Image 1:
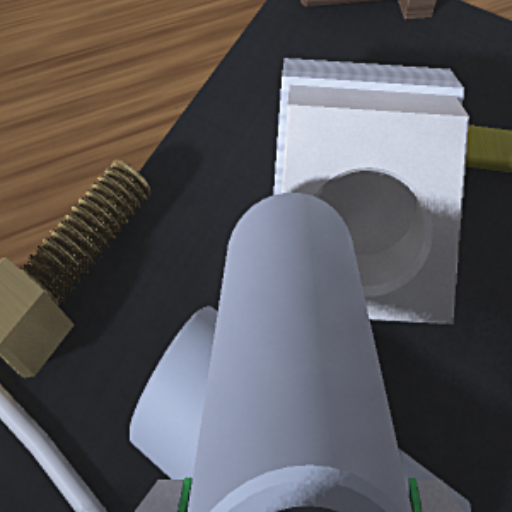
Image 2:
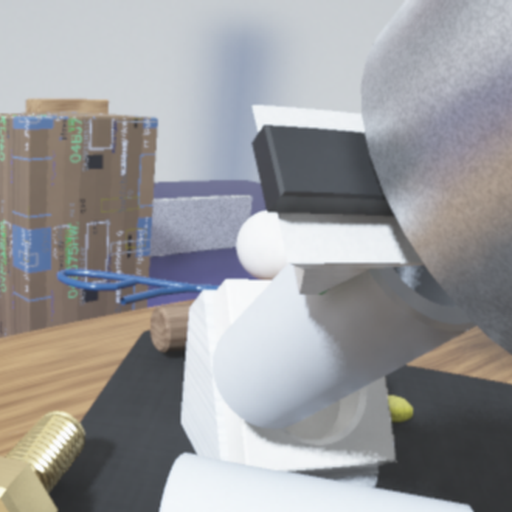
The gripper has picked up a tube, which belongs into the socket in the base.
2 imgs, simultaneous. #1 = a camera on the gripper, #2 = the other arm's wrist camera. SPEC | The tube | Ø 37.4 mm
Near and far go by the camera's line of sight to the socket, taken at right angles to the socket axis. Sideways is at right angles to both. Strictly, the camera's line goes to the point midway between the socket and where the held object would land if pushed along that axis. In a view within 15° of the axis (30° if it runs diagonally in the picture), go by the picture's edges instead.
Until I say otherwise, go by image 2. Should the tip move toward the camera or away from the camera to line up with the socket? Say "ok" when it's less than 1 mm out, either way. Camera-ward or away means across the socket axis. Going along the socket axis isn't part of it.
away

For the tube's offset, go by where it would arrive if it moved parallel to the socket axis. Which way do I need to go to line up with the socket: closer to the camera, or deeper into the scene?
Deeper into the scene.

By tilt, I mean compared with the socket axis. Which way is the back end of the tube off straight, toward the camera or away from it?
Away from the camera, by 4°.

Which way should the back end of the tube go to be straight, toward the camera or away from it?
Toward the camera, by 4°.

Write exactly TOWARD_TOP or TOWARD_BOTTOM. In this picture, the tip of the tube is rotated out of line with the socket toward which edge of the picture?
TOWARD_BOTTOM
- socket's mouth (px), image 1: [367, 232]
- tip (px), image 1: [290, 257]
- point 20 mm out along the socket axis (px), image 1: [374, 273]
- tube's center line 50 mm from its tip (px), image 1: [295, 393]
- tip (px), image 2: [268, 371]
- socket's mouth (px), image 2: [315, 385]
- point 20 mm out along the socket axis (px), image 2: [340, 372]
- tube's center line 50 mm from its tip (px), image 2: [345, 312]
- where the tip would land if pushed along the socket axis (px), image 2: [249, 383]
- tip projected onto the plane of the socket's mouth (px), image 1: [292, 222]

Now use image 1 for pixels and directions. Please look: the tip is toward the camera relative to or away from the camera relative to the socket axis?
toward

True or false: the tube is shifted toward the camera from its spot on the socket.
True
